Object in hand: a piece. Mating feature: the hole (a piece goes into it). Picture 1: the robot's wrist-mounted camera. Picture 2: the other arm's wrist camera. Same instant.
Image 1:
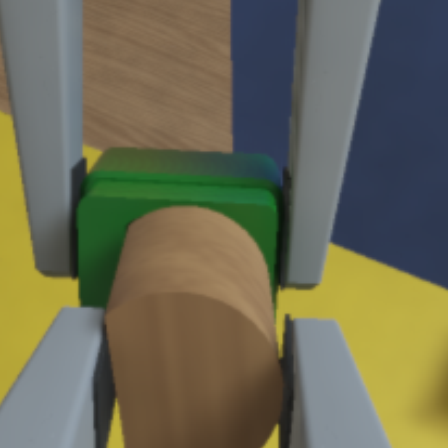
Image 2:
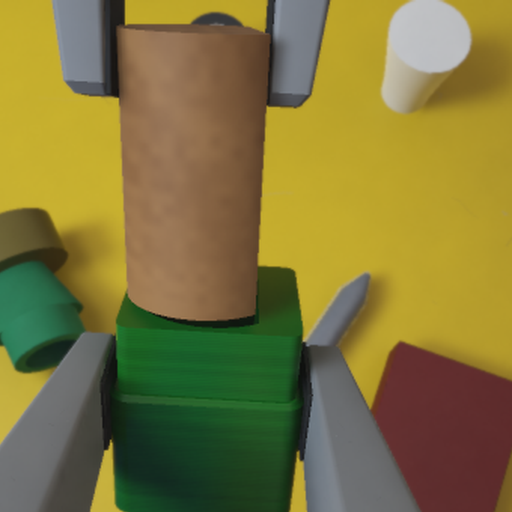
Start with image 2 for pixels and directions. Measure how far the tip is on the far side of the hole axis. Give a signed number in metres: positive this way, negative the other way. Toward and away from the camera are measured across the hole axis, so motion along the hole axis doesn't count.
-0.0016
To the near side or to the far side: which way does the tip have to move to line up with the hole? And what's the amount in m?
0.0016 m to the far side
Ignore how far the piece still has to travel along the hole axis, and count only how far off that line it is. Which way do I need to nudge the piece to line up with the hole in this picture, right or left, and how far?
Right, 1.6 mm
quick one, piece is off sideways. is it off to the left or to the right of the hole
to the left
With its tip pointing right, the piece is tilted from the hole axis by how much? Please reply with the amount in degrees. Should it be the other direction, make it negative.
1
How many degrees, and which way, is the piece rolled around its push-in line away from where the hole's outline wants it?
7° counterclockwise.
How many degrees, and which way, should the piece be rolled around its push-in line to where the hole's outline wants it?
7° clockwise.
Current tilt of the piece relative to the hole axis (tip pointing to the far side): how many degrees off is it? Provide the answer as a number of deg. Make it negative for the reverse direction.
-3
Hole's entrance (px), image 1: (175, 297)
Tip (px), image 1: (185, 289)
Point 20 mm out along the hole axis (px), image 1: (167, 337)
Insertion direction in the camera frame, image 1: [0.00, -0.43, 0.90]
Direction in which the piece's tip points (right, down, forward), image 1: [-0.02, -0.48, 0.88]
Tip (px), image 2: (203, 291)
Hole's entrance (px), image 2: (213, 294)
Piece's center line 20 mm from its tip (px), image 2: (205, 170)
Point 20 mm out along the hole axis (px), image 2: (217, 177)
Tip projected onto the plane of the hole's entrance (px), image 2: (203, 297)
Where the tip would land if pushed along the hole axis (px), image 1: (185, 287)
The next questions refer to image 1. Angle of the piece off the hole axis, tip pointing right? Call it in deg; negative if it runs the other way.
-2
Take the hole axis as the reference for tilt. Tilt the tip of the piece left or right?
Right
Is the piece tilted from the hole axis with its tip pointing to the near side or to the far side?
Near side
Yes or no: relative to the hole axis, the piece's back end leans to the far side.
Yes
